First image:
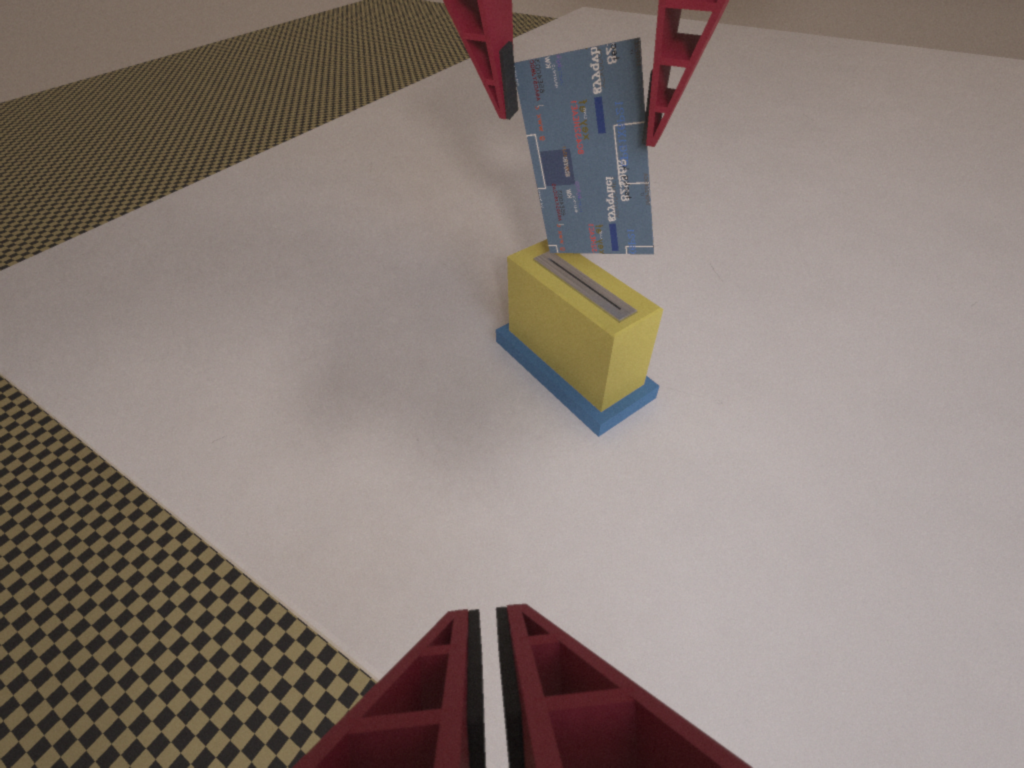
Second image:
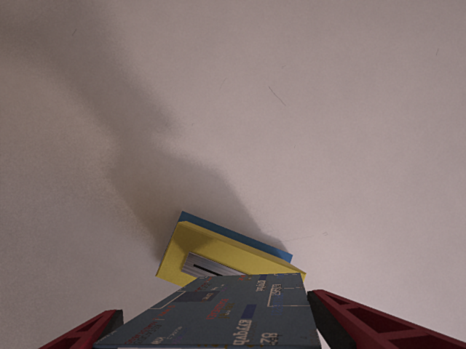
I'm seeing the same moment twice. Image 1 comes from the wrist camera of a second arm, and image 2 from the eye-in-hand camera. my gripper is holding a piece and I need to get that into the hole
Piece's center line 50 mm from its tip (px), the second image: (229, 302)
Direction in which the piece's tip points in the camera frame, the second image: [0.19, 0.17, 0.97]
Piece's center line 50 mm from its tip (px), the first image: (585, 147)
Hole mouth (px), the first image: (582, 282)
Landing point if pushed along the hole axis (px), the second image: (245, 270)
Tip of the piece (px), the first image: (599, 253)

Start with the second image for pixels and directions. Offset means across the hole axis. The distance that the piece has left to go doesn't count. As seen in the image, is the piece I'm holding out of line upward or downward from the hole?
upward

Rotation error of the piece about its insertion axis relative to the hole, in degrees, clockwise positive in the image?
-26

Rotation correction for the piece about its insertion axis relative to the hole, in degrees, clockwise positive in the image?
+26
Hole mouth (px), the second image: (237, 282)

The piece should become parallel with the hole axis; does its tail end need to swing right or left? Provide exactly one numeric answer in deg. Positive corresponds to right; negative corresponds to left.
15

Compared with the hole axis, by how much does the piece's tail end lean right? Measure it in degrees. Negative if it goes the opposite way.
-15
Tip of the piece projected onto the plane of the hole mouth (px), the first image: (596, 278)

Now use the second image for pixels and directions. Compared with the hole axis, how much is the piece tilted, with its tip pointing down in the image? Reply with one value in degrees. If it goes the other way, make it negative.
1
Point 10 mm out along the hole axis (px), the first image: (584, 265)
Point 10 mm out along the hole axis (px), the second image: (238, 286)
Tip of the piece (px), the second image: (248, 275)
